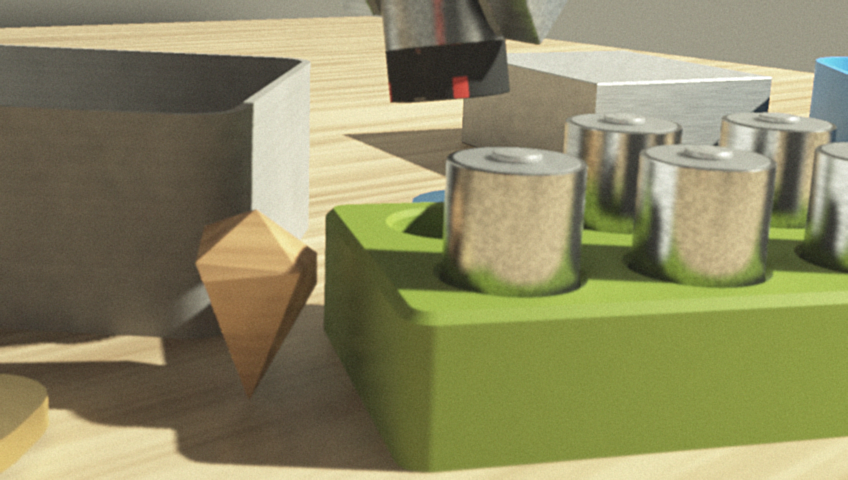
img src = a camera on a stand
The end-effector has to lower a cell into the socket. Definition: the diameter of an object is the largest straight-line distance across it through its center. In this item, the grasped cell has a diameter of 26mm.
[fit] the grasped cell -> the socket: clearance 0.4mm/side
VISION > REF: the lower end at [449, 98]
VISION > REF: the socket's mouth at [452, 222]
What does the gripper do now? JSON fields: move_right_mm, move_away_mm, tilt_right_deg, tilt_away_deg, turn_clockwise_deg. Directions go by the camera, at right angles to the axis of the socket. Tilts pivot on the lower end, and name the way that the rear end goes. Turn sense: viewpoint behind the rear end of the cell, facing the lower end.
{"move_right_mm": 1.7, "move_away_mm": -2.1, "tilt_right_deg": 7, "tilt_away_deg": -6, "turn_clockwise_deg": 0}
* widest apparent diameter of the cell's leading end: 120 px
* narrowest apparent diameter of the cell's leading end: 5 px
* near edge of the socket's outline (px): [452, 238]
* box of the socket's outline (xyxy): [392, 208, 513, 238]
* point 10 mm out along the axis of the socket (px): [454, 178]
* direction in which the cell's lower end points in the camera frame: [0.09, 0.98, 0.15]
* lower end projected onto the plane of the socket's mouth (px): [444, 220]
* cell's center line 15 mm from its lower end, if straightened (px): [452, 27]
